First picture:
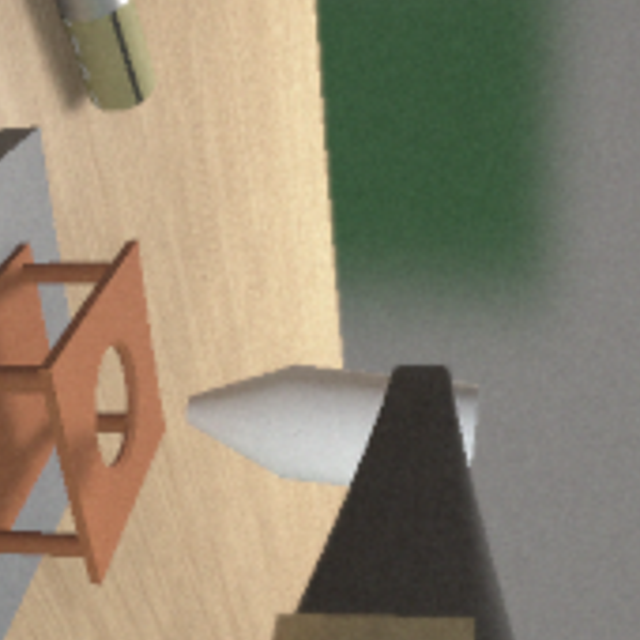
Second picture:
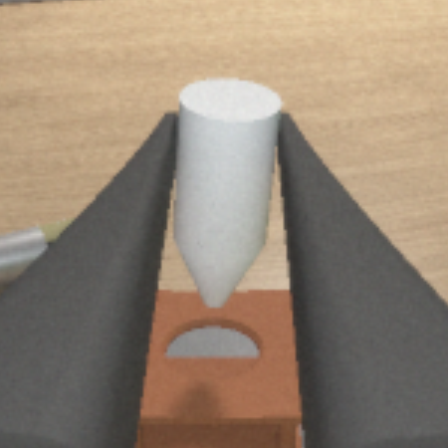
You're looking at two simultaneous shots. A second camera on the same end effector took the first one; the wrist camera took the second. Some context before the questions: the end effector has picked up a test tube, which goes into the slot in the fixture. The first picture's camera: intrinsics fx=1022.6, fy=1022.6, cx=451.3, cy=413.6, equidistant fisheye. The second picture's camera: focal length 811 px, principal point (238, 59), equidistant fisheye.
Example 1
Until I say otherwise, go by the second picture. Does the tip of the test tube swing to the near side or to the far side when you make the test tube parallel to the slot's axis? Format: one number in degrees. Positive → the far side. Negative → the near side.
-3.2

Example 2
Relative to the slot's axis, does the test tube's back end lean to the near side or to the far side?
near side

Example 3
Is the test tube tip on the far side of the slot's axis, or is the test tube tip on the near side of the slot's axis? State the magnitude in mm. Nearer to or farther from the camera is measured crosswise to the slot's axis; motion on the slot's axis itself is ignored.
0 mm

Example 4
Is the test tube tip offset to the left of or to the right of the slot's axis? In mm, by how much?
right, 1 mm

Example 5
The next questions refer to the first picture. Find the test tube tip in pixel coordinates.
(190, 409)

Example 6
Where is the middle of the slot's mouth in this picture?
(118, 406)

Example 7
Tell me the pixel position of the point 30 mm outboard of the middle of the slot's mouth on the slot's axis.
(254, 408)

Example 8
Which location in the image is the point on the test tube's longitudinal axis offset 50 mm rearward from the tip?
(425, 437)

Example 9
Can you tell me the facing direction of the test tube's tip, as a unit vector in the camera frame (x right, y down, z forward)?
[-0.99, -0.11, 0.01]

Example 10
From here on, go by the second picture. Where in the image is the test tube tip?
(214, 300)

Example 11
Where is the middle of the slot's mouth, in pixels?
(212, 347)

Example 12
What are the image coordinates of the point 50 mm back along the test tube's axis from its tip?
(227, 135)

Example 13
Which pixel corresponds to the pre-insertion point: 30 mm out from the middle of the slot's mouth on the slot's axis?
(210, 257)

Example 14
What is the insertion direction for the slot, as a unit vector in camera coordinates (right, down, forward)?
[0.00, 0.95, 0.31]

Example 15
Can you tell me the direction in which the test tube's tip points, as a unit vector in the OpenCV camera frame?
[-0.08, 0.93, 0.36]

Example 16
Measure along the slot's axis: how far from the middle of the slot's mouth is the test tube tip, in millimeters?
16 mm

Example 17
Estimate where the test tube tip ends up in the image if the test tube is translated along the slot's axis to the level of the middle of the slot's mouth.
(215, 346)

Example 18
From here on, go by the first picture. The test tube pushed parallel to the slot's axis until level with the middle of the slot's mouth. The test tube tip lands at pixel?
(119, 408)
